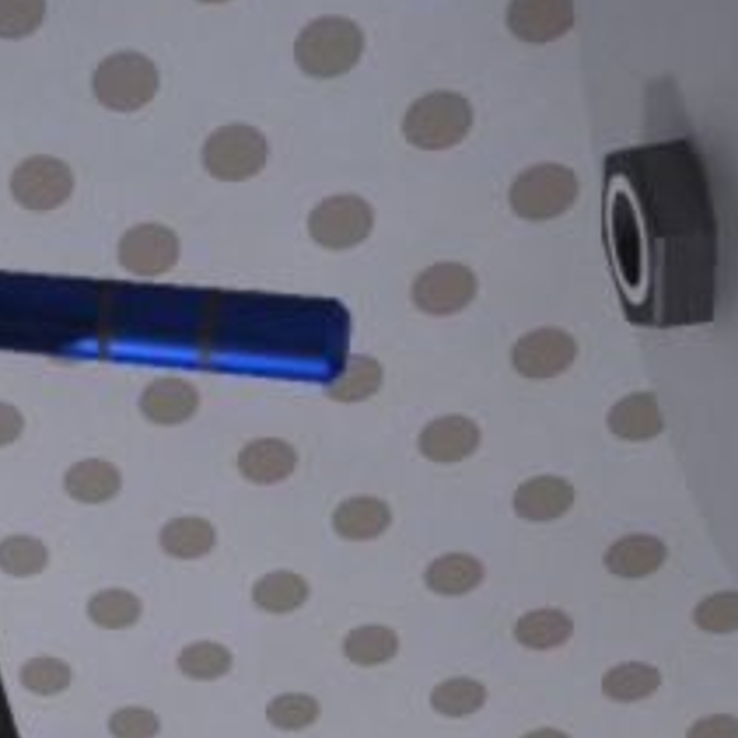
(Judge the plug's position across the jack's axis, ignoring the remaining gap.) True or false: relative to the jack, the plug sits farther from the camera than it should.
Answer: False
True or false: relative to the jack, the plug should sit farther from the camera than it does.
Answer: True
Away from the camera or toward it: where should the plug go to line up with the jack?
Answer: Away from it
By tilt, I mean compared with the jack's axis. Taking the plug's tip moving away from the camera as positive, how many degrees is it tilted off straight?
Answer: -12°
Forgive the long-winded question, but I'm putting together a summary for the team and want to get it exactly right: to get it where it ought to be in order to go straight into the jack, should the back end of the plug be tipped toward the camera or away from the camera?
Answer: Toward
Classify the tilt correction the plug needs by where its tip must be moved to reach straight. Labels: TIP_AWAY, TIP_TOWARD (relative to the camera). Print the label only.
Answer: TIP_AWAY
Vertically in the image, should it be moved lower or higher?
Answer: Higher
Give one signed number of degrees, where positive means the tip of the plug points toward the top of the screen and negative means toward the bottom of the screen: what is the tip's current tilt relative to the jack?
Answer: -14
